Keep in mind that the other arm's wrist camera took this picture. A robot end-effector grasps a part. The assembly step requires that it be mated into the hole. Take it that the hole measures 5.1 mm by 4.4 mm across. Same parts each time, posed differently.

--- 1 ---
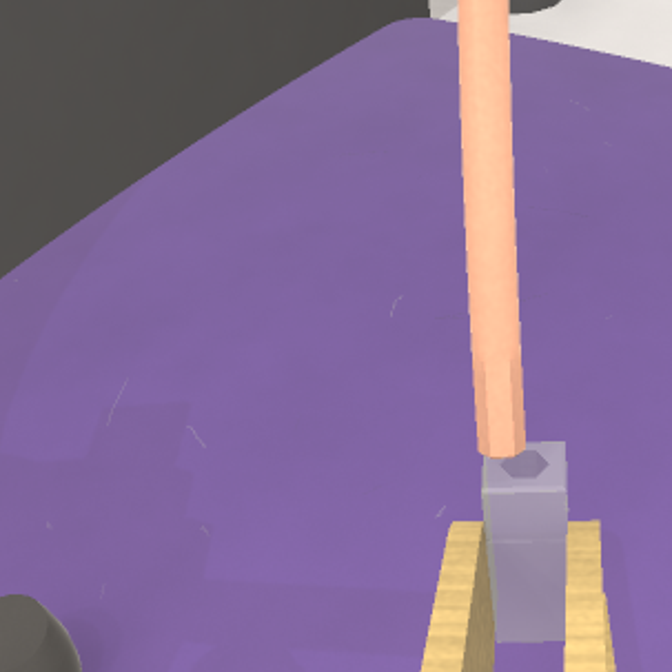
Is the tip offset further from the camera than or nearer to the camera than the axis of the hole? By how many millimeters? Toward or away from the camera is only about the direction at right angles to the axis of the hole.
1 mm nearer
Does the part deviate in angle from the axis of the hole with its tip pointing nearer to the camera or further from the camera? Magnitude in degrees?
21 degrees nearer

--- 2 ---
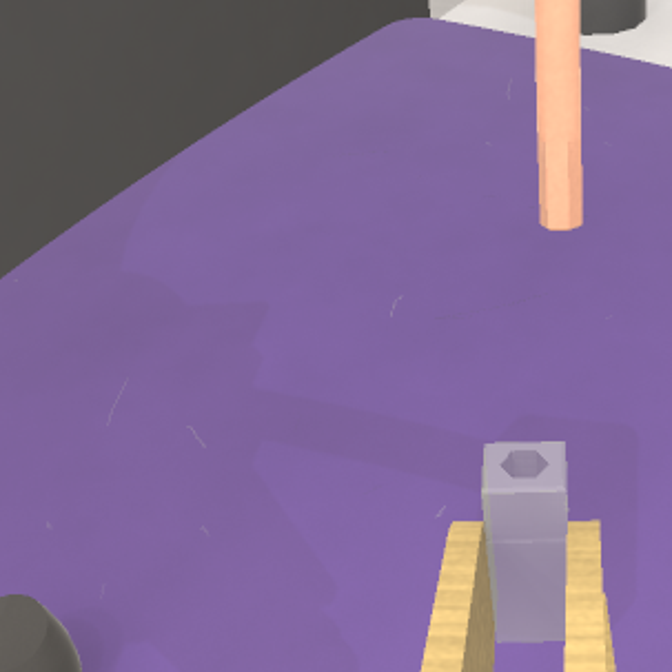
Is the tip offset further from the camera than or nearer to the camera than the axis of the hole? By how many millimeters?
23 mm further
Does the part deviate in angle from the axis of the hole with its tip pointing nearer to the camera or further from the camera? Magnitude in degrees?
13 degrees nearer

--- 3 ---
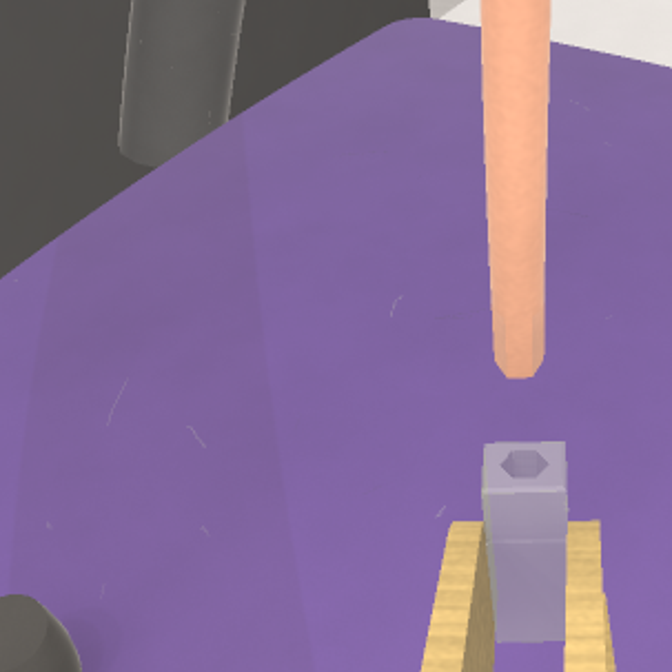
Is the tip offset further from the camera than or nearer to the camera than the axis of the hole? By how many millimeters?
2 mm further
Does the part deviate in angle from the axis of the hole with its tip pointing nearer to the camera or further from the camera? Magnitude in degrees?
21 degrees further

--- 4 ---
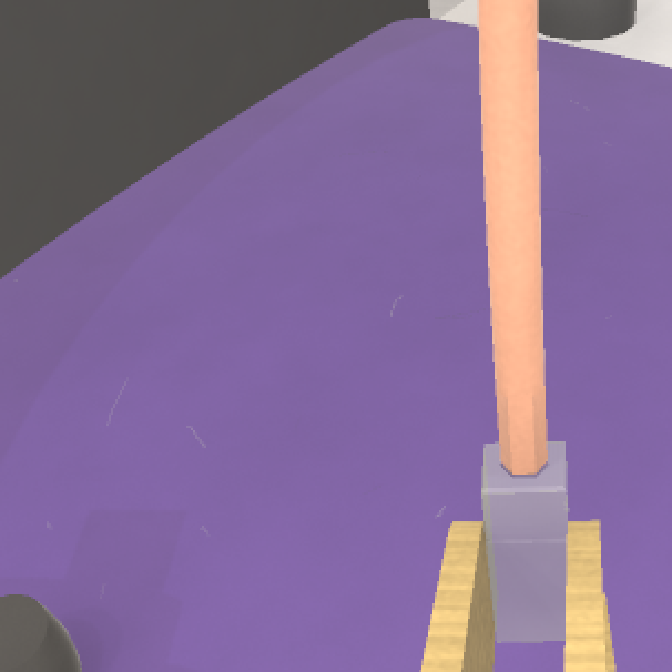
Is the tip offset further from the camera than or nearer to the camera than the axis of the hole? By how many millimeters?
0 mm
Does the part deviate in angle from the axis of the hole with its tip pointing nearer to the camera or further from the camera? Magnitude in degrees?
0 degrees

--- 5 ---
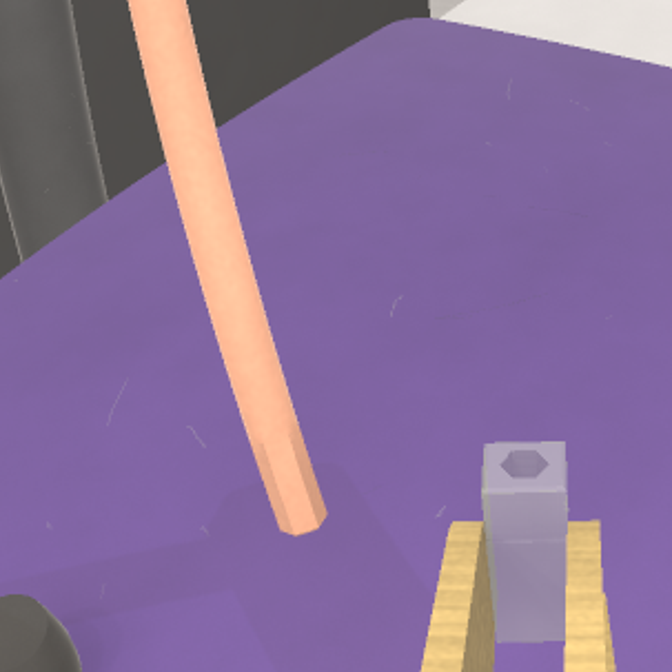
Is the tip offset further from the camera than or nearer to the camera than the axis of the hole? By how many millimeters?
7 mm nearer
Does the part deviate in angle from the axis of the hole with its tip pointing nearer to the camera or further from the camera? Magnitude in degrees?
16 degrees nearer

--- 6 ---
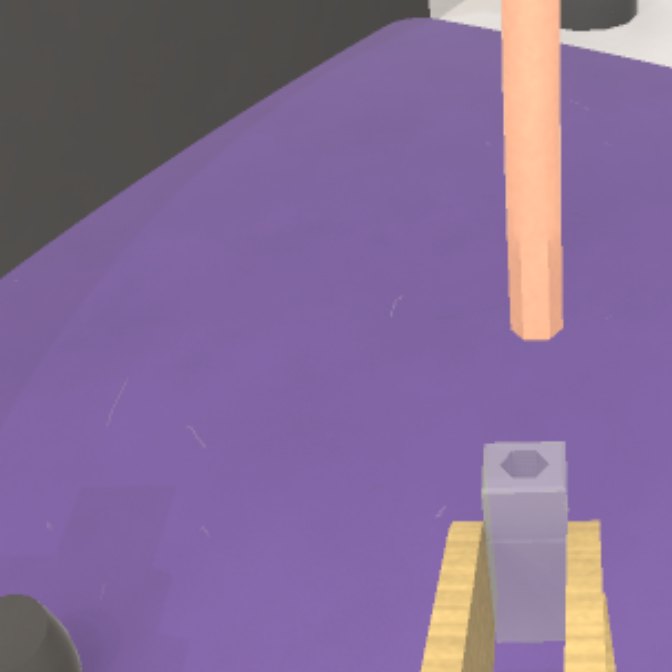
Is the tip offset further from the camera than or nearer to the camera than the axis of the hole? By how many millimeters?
1 mm nearer
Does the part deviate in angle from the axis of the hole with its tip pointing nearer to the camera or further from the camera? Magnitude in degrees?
5 degrees nearer

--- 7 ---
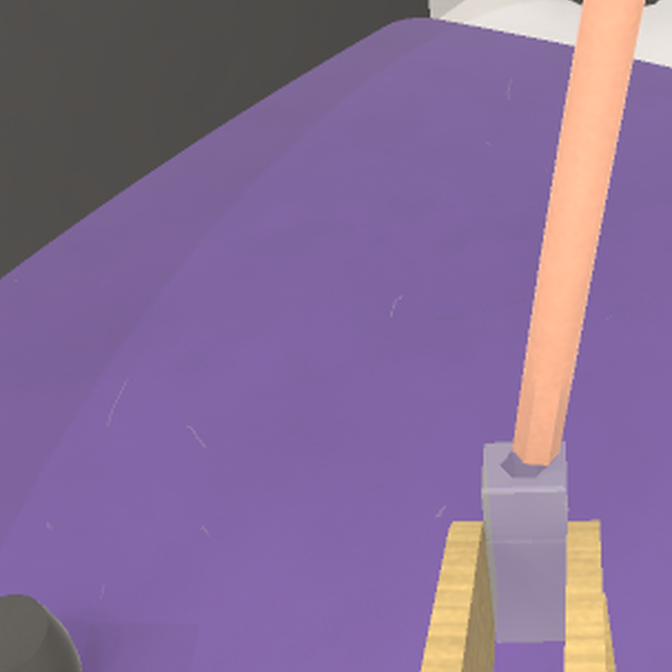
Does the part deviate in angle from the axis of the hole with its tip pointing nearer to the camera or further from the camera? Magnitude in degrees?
2 degrees further

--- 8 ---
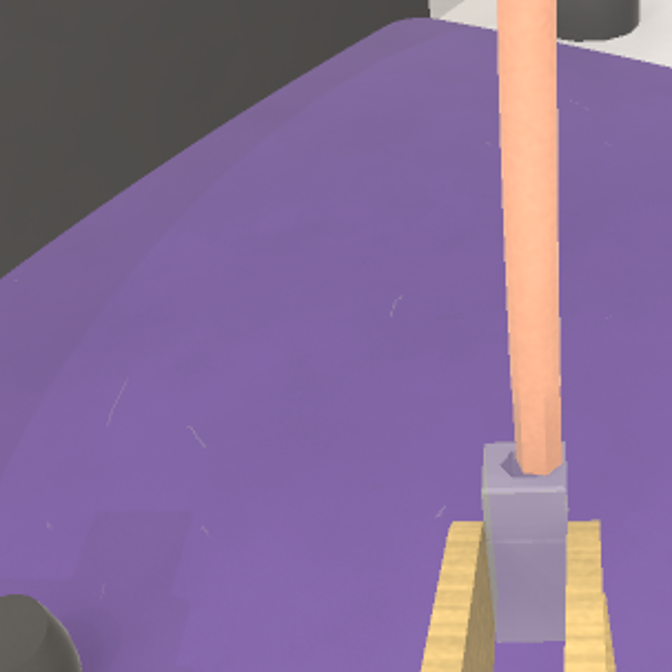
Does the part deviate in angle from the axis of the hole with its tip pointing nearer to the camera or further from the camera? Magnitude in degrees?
0 degrees
